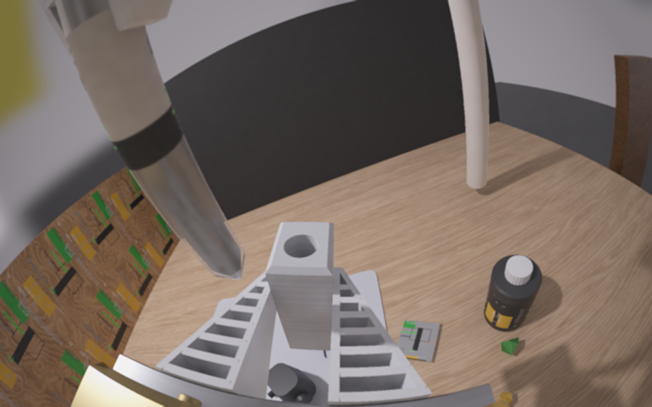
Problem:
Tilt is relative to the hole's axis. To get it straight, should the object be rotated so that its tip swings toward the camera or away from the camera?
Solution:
Toward the camera
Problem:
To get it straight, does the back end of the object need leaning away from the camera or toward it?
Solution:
Away from the camera
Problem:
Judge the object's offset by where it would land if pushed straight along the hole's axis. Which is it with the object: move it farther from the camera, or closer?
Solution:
Move it farther from the camera, 8.4 mm.
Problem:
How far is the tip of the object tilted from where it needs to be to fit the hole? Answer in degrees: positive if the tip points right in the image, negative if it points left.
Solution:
+7°
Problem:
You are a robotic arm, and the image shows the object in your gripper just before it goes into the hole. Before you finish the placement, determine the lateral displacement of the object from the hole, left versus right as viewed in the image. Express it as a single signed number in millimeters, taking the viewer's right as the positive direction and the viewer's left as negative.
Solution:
-19.3 mm
